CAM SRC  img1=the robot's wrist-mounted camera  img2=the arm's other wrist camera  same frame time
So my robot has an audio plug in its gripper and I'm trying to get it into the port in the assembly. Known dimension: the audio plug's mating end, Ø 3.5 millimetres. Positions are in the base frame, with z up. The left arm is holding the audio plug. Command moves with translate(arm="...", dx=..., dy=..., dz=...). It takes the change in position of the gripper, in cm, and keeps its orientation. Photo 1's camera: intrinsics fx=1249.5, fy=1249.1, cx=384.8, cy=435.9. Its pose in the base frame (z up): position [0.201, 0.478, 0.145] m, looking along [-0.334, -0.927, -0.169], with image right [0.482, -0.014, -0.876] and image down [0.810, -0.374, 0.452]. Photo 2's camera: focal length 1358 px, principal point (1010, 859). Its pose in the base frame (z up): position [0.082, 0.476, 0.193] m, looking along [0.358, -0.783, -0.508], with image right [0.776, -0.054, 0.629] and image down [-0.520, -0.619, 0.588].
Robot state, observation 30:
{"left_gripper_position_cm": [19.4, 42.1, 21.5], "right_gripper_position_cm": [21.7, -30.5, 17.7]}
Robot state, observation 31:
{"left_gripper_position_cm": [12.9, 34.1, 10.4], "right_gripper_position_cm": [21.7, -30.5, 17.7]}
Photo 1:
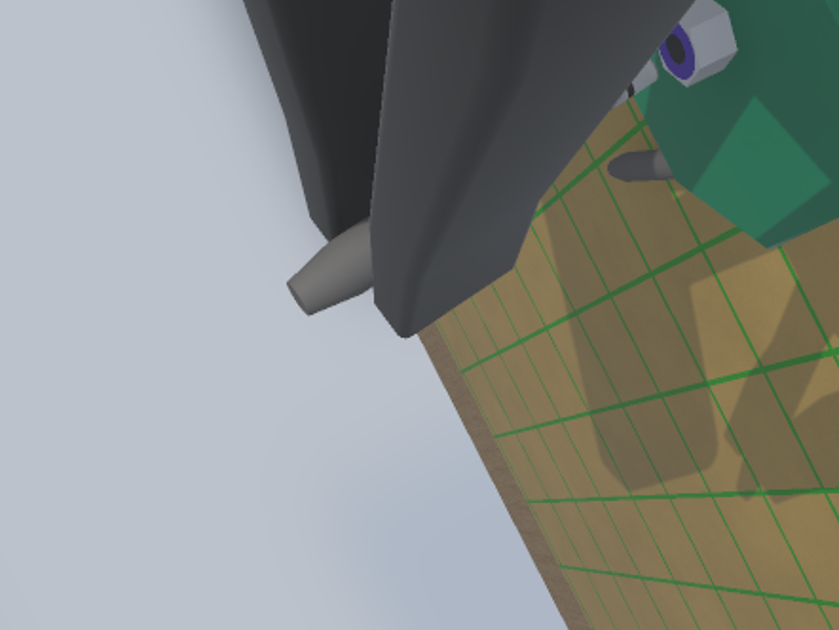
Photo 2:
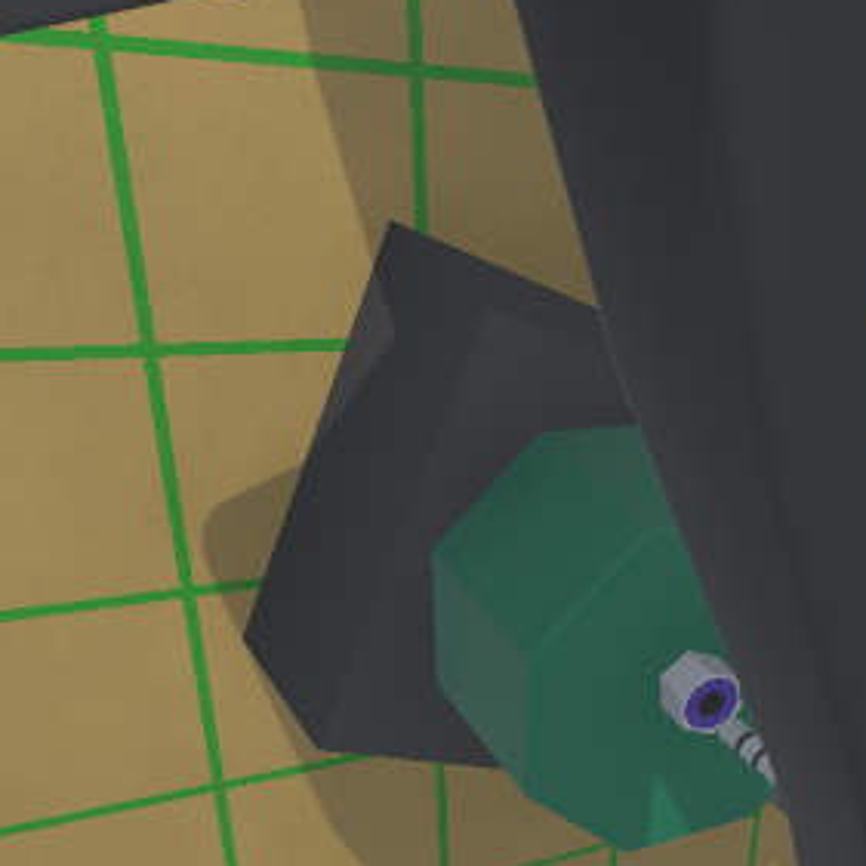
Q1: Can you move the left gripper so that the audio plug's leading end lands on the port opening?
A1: translate(arm="left", dx=0.0, dy=0.2, dz=-0.3)
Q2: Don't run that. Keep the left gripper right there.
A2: translate(arm="left", dx=0.0, dy=0.0, dz=0.0)
